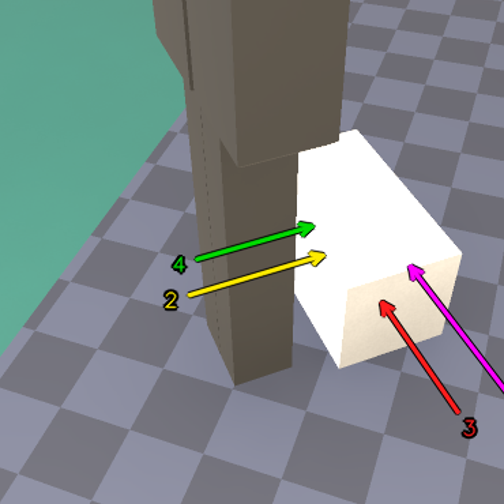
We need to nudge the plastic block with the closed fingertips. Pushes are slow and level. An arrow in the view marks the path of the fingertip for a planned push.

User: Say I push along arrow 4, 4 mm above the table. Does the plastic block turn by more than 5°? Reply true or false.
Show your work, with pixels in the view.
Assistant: The push goes from (196, 259) to (311, 226).
In the view, it goes mostly right.
The center of mass is at (348, 242). Projected to the push's height, it's at (345, 269).
The push's line passes above the center of mass.
Pushing right, above the center of mass, turns it clockwise.
Answer: true
